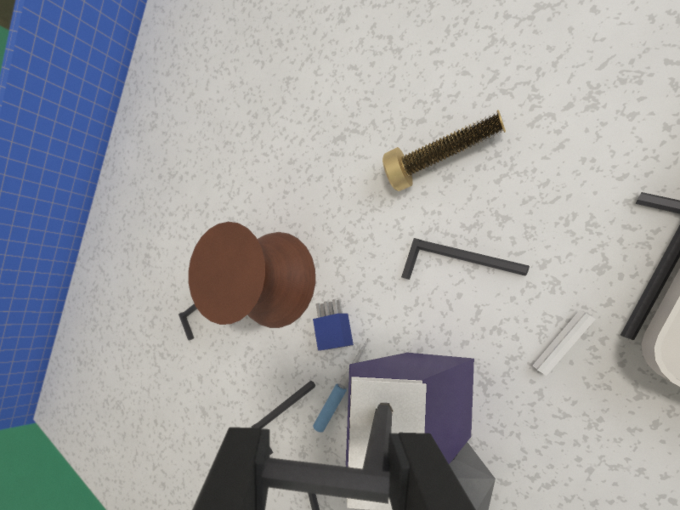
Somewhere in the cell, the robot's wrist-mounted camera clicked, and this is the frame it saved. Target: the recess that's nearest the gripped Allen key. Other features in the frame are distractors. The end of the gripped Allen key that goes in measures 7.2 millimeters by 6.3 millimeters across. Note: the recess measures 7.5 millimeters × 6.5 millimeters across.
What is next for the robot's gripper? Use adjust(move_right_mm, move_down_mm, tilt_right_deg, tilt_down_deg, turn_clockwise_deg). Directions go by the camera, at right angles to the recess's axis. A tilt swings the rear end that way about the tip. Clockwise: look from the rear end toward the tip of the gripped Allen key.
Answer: adjust(0.6, 0.0, 7, 0, 0)
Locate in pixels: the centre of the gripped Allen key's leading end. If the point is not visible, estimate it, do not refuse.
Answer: (383, 412)
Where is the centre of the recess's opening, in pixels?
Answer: (384, 410)
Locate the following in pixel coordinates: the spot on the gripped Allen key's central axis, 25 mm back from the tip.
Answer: (381, 427)
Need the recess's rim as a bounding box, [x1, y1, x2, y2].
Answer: [376, 403, 392, 418]
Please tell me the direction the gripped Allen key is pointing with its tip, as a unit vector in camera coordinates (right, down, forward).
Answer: [0.22, 0.01, 0.98]
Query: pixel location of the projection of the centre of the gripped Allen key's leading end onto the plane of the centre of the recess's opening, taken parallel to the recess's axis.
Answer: (383, 410)
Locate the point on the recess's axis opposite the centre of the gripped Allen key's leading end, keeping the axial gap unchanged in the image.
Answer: (385, 412)
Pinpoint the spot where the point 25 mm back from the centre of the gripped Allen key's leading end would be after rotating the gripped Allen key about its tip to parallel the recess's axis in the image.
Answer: (390, 428)
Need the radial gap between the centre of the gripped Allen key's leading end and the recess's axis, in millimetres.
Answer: 0.6
